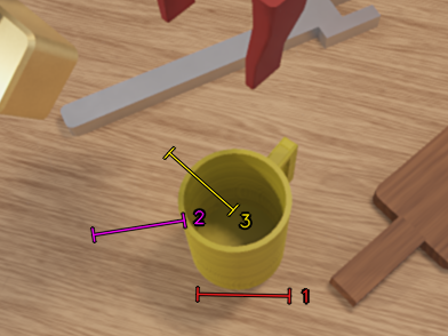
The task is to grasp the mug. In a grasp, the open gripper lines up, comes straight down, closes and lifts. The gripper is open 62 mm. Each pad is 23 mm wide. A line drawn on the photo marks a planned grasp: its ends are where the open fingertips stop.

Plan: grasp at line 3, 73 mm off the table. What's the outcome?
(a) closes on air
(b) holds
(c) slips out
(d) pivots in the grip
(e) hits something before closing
b
